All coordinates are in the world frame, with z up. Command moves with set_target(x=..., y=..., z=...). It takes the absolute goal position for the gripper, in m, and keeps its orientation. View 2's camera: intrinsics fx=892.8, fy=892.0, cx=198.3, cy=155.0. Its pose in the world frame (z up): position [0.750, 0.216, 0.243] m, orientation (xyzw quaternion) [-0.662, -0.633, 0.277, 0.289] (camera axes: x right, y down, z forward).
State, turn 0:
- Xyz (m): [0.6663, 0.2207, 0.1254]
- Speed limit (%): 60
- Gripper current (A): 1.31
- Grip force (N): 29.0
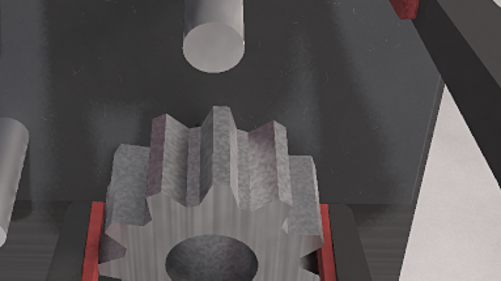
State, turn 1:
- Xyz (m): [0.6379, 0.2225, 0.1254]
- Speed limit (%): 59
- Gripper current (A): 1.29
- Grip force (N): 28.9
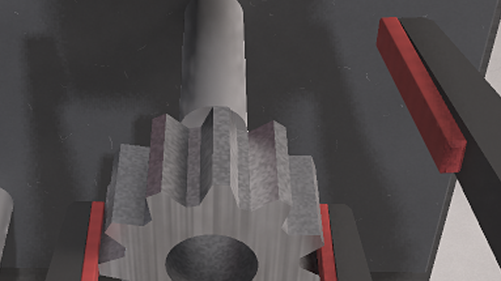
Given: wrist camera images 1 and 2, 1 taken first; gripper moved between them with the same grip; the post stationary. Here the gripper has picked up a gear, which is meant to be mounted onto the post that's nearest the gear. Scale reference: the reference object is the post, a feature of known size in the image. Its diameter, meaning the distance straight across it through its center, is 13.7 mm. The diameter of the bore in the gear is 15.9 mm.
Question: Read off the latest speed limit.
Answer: 59%

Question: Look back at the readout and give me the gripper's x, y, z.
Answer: [0.6379, 0.2225, 0.1254]

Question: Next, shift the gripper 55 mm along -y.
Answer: set_target(x=0.6379, y=0.1675, z=0.1254)
